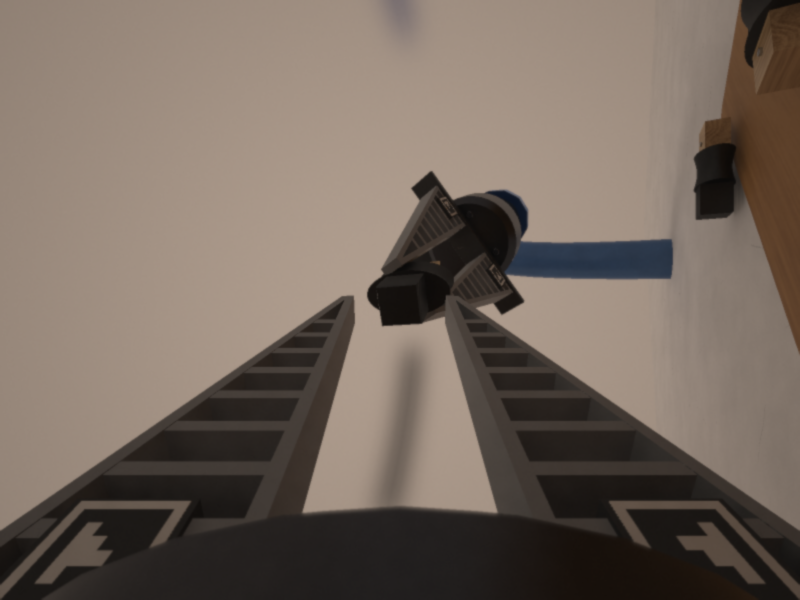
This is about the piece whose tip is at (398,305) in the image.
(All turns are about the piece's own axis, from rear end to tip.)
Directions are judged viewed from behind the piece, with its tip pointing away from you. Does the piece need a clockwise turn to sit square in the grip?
yes

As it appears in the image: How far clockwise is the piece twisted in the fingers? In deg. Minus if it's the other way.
30

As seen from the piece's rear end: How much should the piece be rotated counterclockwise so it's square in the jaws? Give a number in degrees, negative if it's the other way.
-30

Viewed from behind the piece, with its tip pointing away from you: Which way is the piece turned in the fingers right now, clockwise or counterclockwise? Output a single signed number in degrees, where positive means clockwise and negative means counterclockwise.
-30
